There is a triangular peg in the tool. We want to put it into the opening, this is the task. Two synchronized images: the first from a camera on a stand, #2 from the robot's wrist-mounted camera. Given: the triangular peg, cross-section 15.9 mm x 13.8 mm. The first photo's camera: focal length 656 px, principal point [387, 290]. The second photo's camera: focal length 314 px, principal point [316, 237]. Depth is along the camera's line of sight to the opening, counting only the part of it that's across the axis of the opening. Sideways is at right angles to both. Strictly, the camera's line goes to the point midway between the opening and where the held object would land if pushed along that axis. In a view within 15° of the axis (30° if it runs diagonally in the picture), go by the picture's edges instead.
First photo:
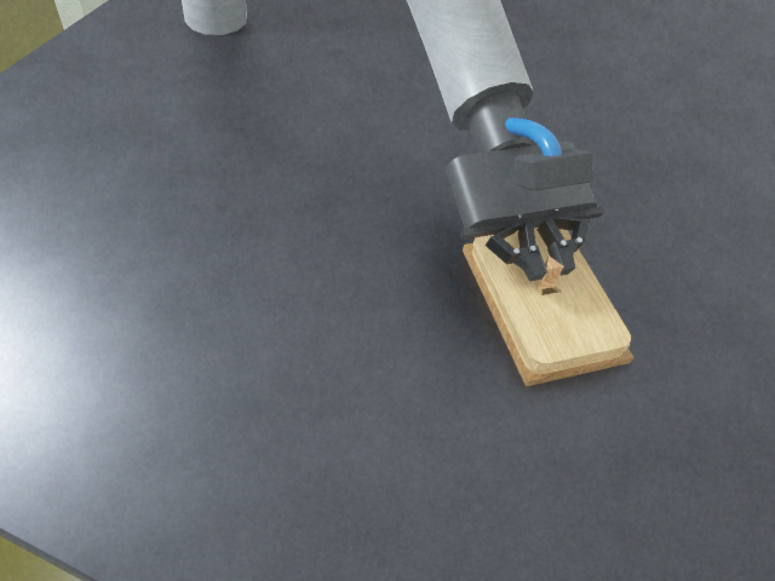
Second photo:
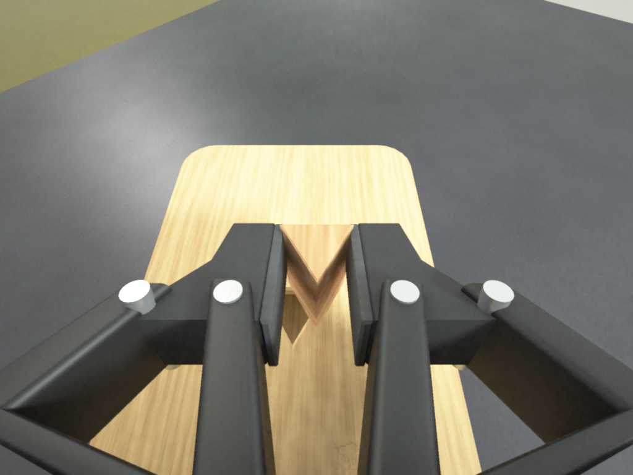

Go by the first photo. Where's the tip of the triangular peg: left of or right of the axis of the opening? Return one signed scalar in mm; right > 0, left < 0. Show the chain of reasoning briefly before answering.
Tip at [544, 284], opening at [549, 288]
Gap along the axis ≈ 6.9 mm
Pushed straight in, it lands at [542, 289]
Its miss has a component of 5.9 px left
Scale that way ≈ 1.17 px/mm
Offset = 5.9 / 1.17 = 5.0 mm
Answer: -5.0

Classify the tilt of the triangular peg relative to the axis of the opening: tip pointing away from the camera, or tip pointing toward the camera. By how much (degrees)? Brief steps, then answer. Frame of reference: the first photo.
If it were straight, the triangular peg would be seen about 42° from end-on
It's seen about 41° from end-on
Its top leans 42 - 41 = 1° toward the camera, so its tip points away from the camera
Answer: 1° away

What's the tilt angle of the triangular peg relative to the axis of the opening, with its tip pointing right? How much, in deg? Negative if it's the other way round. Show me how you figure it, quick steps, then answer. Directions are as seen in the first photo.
Tip at [544, 284]
20 mm back along its center line: [550, 270]
If it were straight, that would be at [550, 269]
The difference has a component of 0.2 px right
At about 1.21 px/mm, that's 0.2 / 1.21 = 0.2 mm
Its top leans asin(0.2 / 20) = 1° that way, so its tip points left
Answer: -1

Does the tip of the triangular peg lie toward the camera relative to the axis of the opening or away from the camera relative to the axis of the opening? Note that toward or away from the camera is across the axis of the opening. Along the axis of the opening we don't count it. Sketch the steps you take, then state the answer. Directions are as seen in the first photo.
The first photo: tip at [544, 284], opening at [549, 288]
The second photo: tip at [316, 297], opening at [293, 306]
Let g be the gap along the axis, d the offset away from the first photo's camera, and s the offset to the right in the first photo
s ≈ -5.1 mm
In the first photo it looks 1.3 mm out along the axis: 0.67 g + 0.74 d = 1.3
In the second photo it looks 1.2 mm out along the axis: 0.36 g - 0.56 d + 0.74 s = 1.2
Solving: g = 6.9 mm, d = -4.5 mm
Answer: Toward
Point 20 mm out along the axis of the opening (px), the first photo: [555, 273]
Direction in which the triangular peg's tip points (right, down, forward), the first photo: [-0.08, 0.60, 0.80]
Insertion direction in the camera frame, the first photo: [-0.08, 0.62, 0.78]
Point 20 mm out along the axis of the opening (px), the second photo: [288, 276]
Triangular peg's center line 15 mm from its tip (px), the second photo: [316, 272]
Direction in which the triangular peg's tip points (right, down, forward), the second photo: [-0.01, 0.56, 0.83]
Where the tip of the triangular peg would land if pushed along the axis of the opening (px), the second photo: [316, 306]
